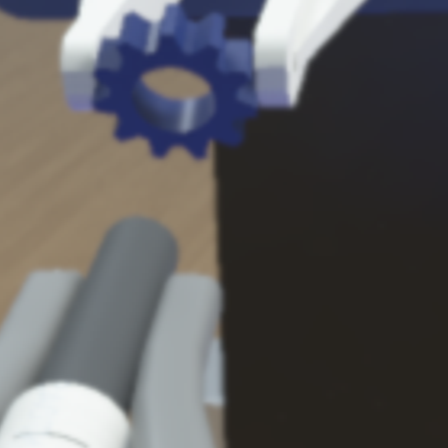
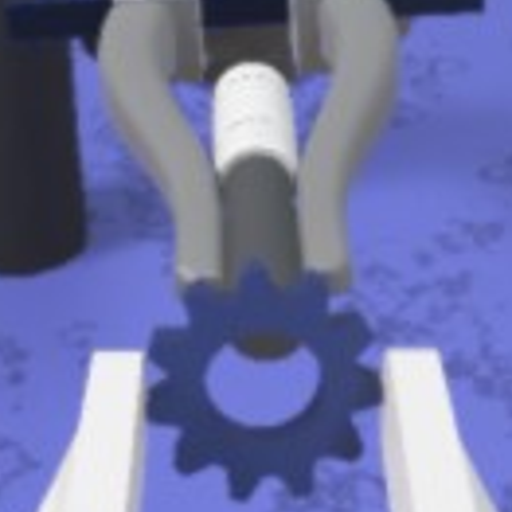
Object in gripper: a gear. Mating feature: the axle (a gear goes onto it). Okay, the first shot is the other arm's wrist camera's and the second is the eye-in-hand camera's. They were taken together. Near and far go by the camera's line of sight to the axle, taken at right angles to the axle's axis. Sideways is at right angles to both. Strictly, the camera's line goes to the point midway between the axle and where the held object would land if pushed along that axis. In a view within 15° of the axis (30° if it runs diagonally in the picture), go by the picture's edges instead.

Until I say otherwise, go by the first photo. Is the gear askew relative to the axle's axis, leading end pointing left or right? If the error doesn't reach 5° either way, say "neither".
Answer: Right

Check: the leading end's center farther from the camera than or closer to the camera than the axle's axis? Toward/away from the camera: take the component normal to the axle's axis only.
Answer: Closer

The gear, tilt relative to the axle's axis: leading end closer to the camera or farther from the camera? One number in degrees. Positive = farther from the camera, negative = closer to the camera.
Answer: 18

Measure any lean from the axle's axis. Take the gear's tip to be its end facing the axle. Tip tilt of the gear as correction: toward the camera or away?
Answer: As correction, the tip should be tilted 18° toward the camera.
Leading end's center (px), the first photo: (173, 100)
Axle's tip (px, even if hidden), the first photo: (141, 249)
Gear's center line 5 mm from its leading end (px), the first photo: (177, 79)
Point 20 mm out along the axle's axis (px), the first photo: (165, 187)
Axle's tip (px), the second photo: (267, 331)
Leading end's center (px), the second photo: (261, 372)
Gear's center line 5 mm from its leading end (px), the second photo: (263, 384)
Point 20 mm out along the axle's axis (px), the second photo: (272, 425)
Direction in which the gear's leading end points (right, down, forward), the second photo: [0.04, -0.09, 1.00]
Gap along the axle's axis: 2.56 cm
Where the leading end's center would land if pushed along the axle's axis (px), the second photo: (255, 254)
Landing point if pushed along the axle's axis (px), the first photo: (143, 170)
